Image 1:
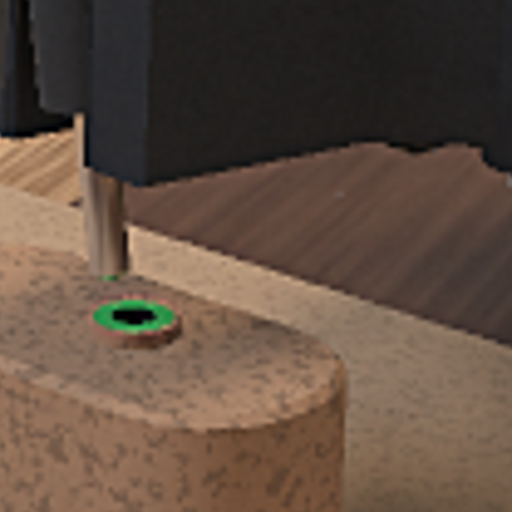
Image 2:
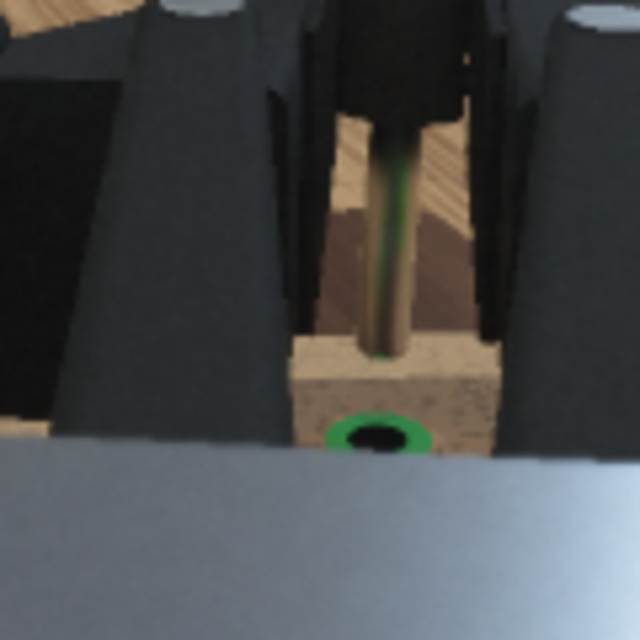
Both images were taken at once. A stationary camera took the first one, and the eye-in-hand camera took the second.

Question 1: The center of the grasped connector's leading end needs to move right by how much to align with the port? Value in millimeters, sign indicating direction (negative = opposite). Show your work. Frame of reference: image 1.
Tip at [110, 274], port at [133, 316]
Gap along the axis ≈ 5.0 mm
Pushed straight in, it lands at [109, 323]
Its miss has a component of 24.2 px left
Scale that way ≈ 10.37 px/mm
Offset = 24.2 / 10.37 = 2.3 mm
Answer: 2.3

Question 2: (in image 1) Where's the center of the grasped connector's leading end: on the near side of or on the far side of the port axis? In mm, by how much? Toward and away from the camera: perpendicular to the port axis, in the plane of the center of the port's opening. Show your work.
Image 1: tip at [110, 274], port at [133, 316]
Image 2: tip at [381, 354], port at [378, 440]
Let g be the gap along the axis, d the offset away from image 1's camera, and s the offset to the right in image 1
s ≈ -2.3 mm
In image 1 it looks 3.9 mm out along the axis: 0.93 g + 0.38 d = 3.9
In image 2 it looks 0.1 mm across the axis (right is positive): 0.74 d - 0.67 s = 0.1
Solving: g = 5.0 mm, d = -1.9 mm
Answer: near side, 1.9 mm

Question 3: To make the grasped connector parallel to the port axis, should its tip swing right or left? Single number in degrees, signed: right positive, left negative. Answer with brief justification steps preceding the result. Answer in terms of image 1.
Tip at [110, 274]
20 mm back along its center line: [89, 77]
If it were straight, that would be at [113, 75]
The difference has a component of 23.8 px left
At about 10.75 px/mm, that's 23.8 / 10.75 = 2.2 mm
Its tail end leans asin(2.2 / 20) = 6° that way, so its tip points right
Answer: -6

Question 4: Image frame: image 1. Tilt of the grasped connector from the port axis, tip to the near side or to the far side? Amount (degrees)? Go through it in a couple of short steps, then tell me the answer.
Tip at [110, 274]
20 mm back along its center line: [89, 77]
If it were straight, that would be at [113, 75]
The difference has a component of 1.5 px to the near side
At about 3.09 px/mm, that's 1.5 / 3.09 = 0.5 mm
Its tail end leans asin(0.5 / 20) = 1° that way, so its tip points to the far side
Answer: far side, 1°
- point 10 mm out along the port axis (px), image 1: [135, 219]
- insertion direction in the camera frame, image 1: [-0.05, 0.96, 0.29]
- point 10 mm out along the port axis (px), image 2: [379, 307]
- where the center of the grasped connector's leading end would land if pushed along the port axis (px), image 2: [380, 419]

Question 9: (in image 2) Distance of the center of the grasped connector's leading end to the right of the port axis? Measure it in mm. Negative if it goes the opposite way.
0.1
